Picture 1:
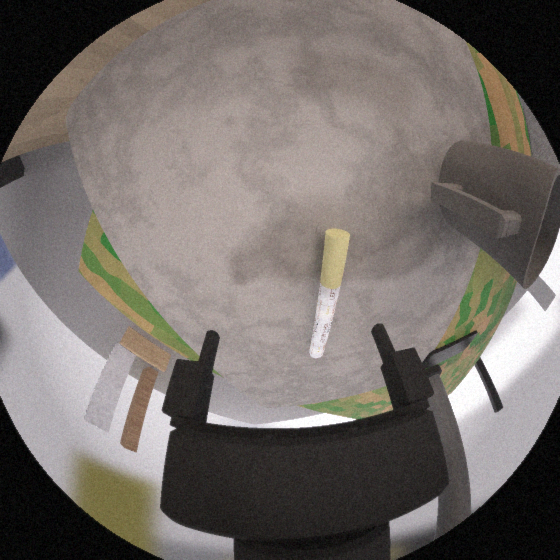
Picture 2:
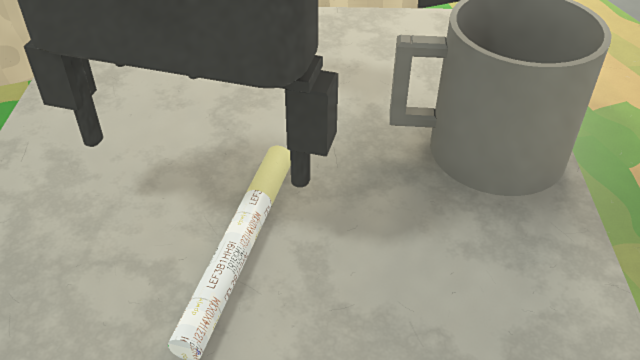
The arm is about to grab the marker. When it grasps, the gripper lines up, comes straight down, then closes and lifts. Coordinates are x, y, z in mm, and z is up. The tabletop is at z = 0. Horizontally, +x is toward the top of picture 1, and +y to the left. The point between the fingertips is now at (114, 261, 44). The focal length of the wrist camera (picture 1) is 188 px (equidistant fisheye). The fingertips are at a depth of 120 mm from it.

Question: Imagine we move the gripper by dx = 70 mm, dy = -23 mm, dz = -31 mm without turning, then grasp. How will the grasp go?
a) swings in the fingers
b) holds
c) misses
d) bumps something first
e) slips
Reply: c
